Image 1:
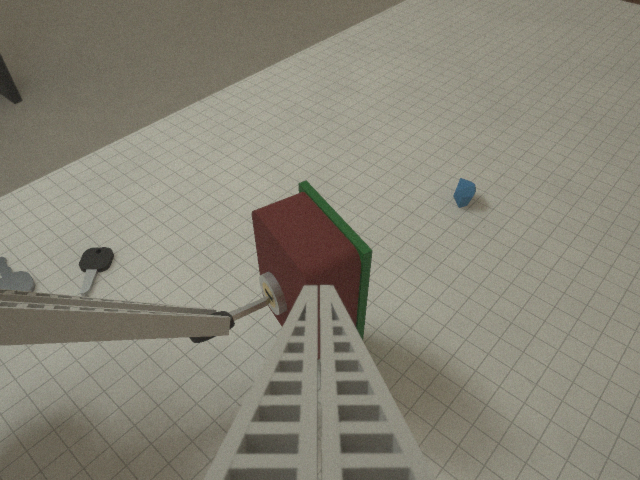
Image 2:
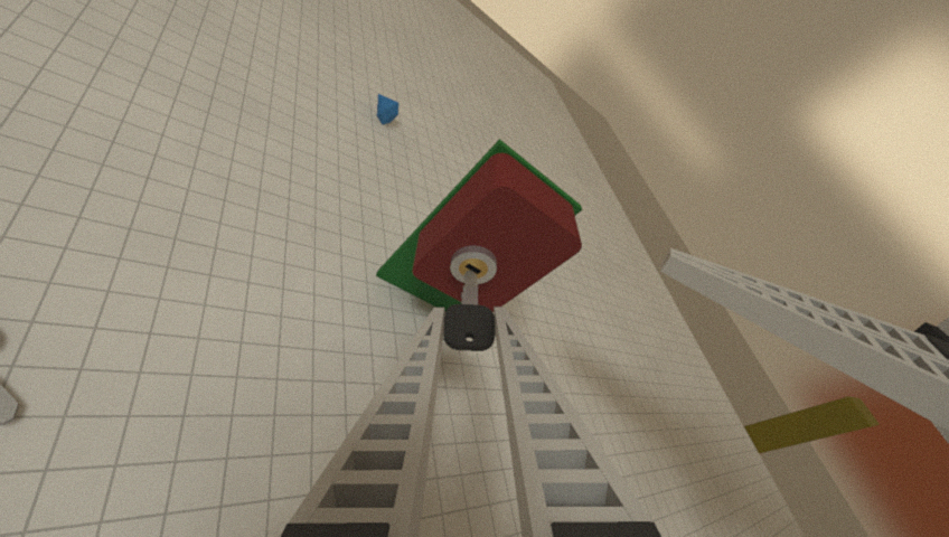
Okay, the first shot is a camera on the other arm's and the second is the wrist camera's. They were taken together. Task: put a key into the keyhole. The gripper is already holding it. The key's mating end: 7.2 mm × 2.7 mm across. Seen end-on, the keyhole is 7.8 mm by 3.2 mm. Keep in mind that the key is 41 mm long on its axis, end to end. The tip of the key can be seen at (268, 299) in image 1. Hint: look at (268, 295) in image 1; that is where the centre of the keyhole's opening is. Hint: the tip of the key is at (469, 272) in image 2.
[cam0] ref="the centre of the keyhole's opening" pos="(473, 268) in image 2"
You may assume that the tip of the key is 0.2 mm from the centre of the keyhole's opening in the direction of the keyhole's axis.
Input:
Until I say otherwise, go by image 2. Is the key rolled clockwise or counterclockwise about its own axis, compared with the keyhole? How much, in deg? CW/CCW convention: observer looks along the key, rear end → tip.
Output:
counterclockwise, 34°

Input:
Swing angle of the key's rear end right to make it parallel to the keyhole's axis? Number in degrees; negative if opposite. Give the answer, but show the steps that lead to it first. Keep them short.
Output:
Tip at (469, 272)
30 mm back along its center line: (469, 325)
If it were straight, that would be at (466, 325)
The difference has a component of 2.9 px right
At about 2.48 px/mm, that's 2.9 / 2.48 = 1.2 mm
Its rear end leans asin(1.2 / 30) = 2° that way, so its tip points left
Answer: -2

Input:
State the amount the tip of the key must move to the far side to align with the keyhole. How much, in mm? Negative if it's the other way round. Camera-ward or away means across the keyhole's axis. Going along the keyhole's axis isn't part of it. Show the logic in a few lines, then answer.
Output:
Image 2: tip at (469, 272), keyhole at (473, 268)
Image 1: tip at (268, 299), keyhole at (268, 295)
Let g be the gap along the axis, d the offset away from image 2's camera, and s the offset to the right in image 2
s ≈ -1.9 mm
In image 2 it looks 1.8 mm out along the axis: 0.71 g + 0.7 d + 0.01 s = 1.8
In image 1 it looks 1.8 mm across the axis (down is positive): 0.96 d + 0.27 s = 1.8
Solving: g = 0.2 mm, d = 2.4 mm
Answer: -2.4

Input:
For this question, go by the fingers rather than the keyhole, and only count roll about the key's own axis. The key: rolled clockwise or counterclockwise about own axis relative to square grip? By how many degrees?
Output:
clockwise, 5°
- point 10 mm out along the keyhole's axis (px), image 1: (250, 303)
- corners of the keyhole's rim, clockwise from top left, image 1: (265, 287), (272, 298), (272, 302), (265, 291)
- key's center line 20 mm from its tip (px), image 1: (231, 316)
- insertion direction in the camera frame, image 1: [0.86, -0.37, 0.36]
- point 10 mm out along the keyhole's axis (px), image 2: (472, 285)
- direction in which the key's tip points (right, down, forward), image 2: [0.00, -0.72, 0.70]
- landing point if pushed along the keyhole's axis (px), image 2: (469, 272)
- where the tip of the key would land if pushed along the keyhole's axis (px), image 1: (269, 298)

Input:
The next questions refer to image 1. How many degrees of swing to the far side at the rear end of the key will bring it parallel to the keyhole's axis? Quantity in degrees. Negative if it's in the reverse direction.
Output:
+2

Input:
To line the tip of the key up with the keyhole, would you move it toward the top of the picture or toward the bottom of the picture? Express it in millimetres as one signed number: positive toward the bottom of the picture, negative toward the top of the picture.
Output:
-1.8

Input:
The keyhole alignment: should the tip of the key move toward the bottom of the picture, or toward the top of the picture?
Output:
up
